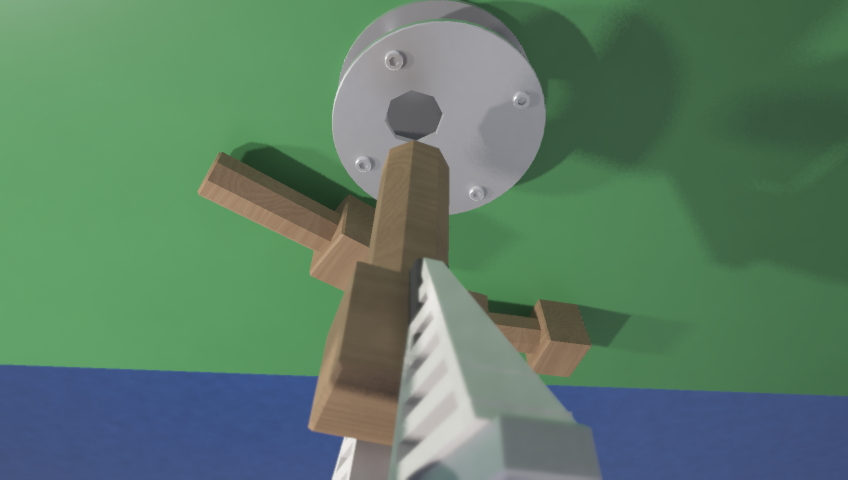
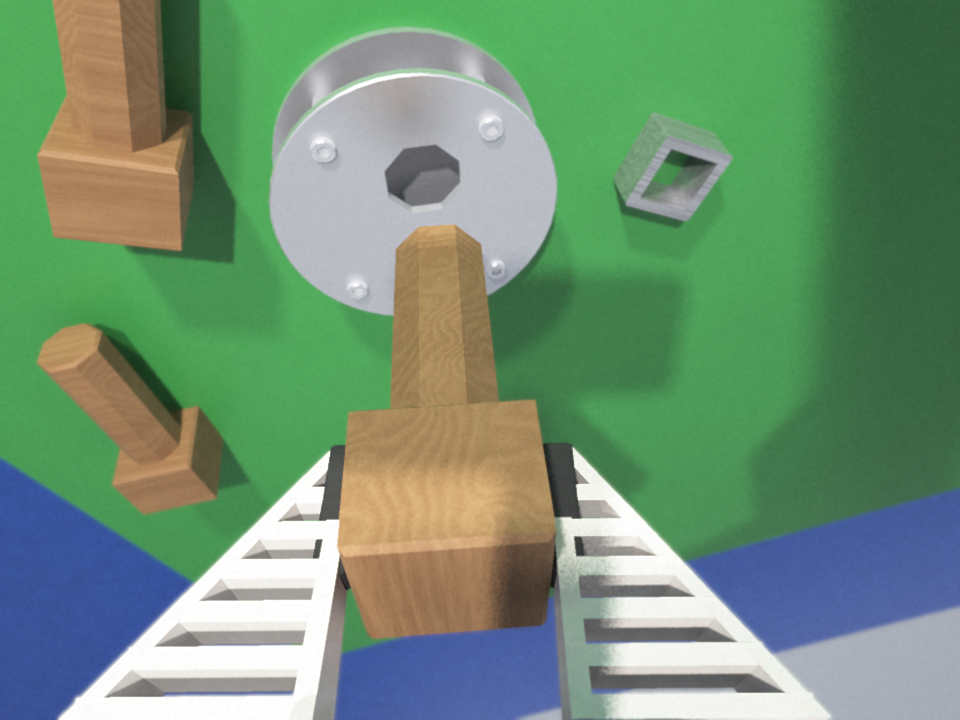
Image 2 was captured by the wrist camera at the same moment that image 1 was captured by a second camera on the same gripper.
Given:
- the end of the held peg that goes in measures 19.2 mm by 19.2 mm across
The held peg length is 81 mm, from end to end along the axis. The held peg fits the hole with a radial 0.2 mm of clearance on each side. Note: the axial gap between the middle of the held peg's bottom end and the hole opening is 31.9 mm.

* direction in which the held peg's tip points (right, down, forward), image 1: [0.04, -0.71, 0.70]
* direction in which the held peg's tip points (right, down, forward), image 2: [-0.07, -0.72, 0.69]
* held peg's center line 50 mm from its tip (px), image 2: [446, 428]
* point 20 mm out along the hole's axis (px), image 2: [433, 226]
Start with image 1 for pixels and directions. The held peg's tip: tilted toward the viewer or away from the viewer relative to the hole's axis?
toward
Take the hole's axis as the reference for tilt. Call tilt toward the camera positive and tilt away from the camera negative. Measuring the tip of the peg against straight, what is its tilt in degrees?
+4°
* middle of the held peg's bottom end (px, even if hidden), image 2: [439, 257]
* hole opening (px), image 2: [424, 180]
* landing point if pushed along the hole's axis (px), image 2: [423, 179]
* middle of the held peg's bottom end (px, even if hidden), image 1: [416, 166]
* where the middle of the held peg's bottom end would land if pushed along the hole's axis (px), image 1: [413, 118]
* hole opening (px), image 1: [414, 118]
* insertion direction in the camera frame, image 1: [-0.03, -0.65, 0.76]
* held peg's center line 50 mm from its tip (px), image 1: [404, 292]
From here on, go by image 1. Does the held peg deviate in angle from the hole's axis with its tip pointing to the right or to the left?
right
